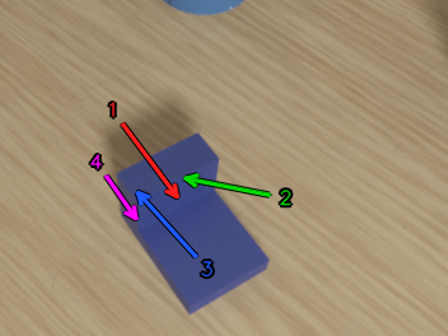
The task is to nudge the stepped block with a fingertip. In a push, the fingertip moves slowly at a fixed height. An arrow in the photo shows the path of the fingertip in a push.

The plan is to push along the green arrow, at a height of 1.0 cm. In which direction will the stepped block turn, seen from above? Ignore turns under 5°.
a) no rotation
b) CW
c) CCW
c
